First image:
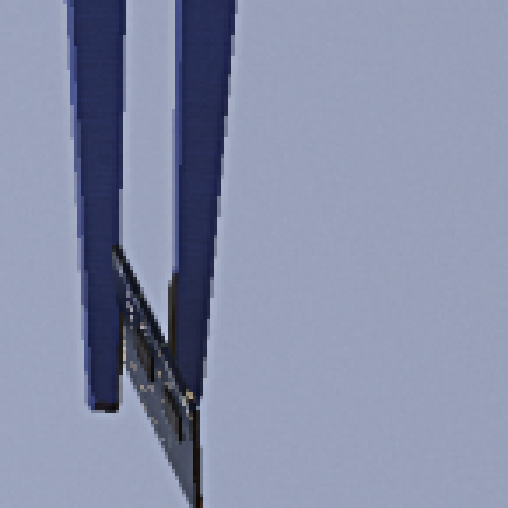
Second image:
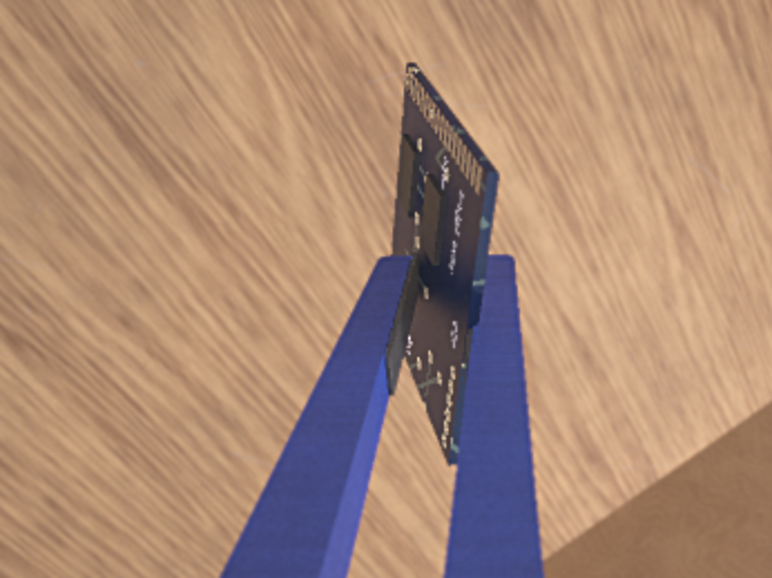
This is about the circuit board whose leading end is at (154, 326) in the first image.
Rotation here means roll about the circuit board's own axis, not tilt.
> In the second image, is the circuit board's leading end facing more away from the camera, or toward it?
toward
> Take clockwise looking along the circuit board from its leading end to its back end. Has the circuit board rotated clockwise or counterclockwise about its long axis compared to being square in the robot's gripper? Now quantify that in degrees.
22 degrees counterclockwise
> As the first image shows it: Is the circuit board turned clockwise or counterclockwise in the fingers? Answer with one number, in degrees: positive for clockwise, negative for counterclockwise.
-22
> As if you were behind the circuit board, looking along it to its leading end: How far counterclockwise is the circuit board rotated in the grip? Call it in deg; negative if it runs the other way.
-22
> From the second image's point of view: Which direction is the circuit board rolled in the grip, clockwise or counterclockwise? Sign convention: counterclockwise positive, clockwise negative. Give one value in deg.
22
